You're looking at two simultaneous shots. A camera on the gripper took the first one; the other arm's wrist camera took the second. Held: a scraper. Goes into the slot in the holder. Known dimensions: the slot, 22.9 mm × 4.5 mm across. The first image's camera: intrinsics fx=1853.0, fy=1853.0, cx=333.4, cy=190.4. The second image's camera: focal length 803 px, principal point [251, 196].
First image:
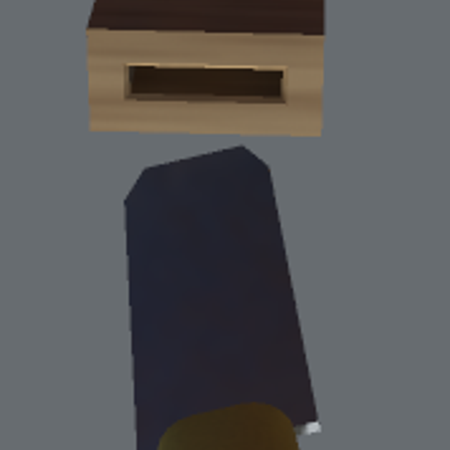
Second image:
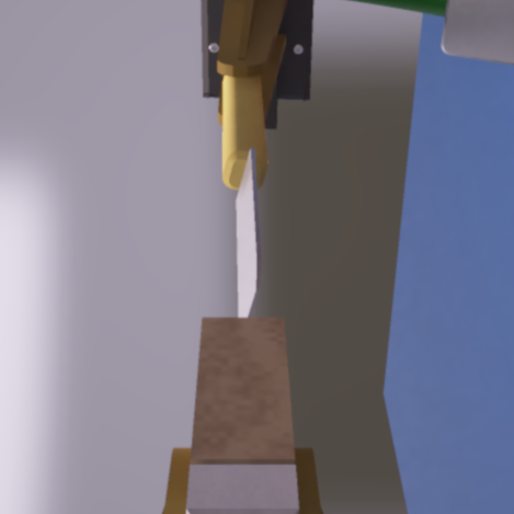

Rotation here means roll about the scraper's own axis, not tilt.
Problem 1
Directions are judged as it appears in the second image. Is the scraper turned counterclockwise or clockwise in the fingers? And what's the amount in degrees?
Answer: 13 degrees clockwise

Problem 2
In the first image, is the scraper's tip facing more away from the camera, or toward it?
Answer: Away
